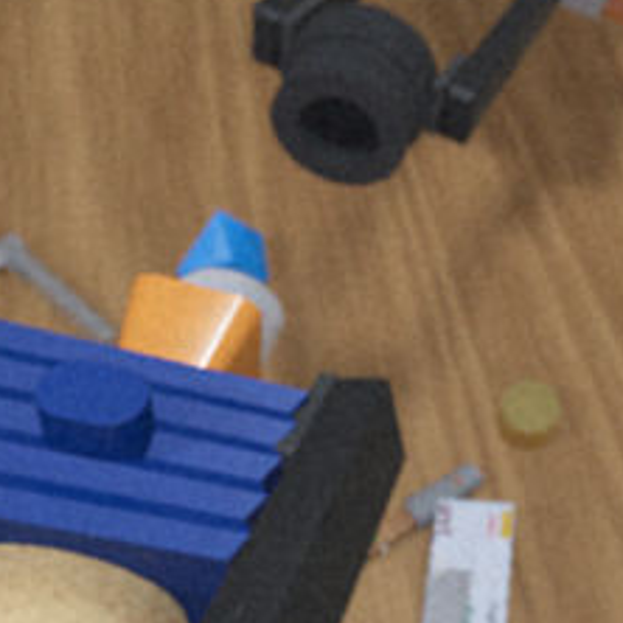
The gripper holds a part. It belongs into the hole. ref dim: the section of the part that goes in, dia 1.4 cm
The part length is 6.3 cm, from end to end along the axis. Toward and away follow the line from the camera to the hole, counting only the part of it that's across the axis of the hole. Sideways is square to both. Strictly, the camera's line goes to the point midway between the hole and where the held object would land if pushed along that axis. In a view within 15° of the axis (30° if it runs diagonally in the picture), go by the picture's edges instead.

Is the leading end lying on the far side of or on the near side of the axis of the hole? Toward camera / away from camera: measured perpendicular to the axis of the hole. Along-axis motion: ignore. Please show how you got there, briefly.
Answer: Leading end at (232, 304), hole at (339, 131)
Gap along the axis ≈ 50.6 mm
Pushed straight in, it lands at (332, 109)
Its miss has a component of 16.5 px to the near side
Scale that way ≈ 4.37 px/mm
Offset = 16.5 / 4.37 = 3.8 mm
Answer: near side

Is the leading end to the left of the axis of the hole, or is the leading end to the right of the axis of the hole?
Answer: left
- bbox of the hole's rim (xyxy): [297, 96, 380, 165]
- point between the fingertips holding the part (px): (174, 416)
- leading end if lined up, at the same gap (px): (244, 327)
